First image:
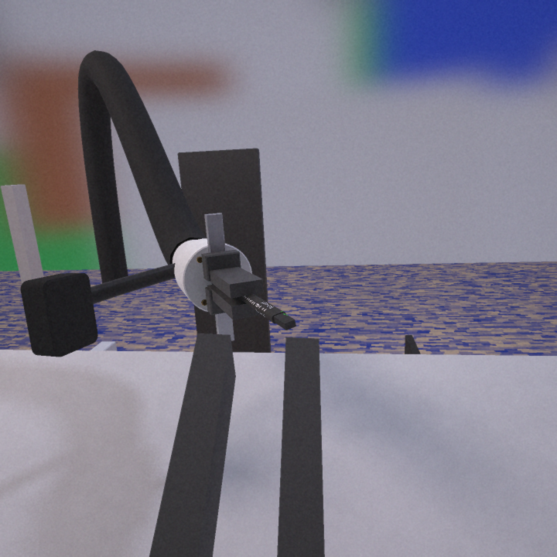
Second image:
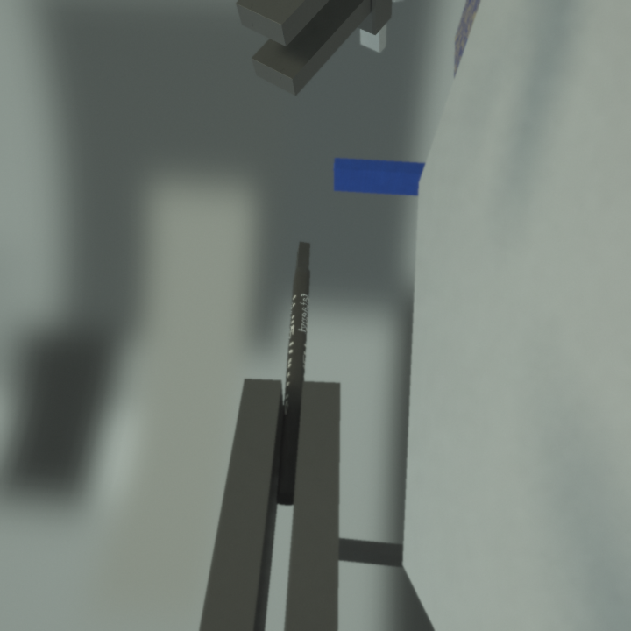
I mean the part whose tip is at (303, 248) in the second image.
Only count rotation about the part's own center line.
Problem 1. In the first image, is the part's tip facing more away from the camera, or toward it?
toward

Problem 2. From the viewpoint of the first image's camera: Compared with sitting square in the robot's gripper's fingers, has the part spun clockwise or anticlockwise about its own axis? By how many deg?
10 degrees anticlockwise

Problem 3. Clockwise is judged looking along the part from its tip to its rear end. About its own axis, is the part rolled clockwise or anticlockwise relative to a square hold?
anticlockwise
